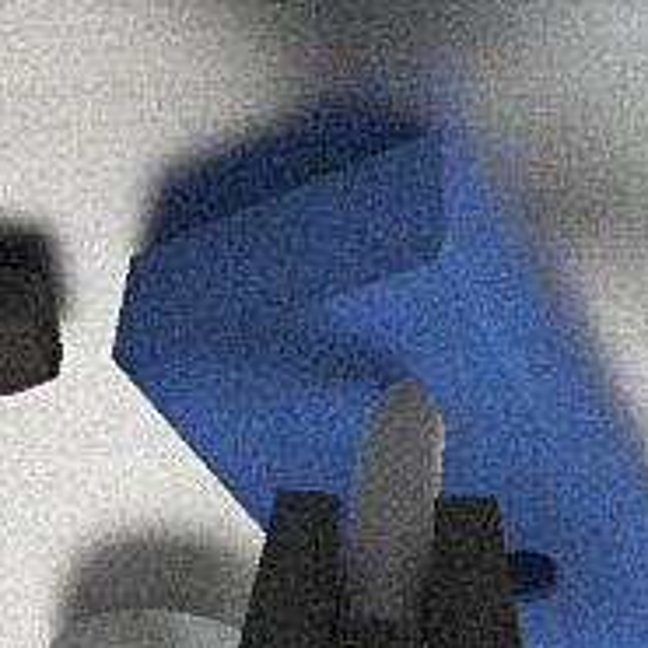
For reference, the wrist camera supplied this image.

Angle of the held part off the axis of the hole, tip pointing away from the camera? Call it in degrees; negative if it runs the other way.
2

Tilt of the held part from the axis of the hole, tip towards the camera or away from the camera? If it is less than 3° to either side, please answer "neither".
neither

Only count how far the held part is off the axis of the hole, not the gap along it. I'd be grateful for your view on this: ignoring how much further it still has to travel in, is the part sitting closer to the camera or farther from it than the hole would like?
closer

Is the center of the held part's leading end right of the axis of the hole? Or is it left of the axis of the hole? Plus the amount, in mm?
left, 12 mm

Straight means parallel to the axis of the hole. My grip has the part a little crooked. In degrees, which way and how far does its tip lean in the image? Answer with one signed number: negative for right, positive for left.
-5°

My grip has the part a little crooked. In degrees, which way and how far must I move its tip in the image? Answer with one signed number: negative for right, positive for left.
5°
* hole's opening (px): [518, 578]
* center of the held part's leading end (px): [407, 391]
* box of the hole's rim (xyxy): [479, 554, 557, 600]
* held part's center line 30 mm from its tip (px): [380, 617]
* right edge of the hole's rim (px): [557, 576]
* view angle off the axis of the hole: 53°
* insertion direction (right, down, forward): [0.02, -0.74, 0.67]
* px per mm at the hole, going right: 7.9
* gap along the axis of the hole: 1 mm
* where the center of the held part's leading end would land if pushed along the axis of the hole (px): [407, 381]
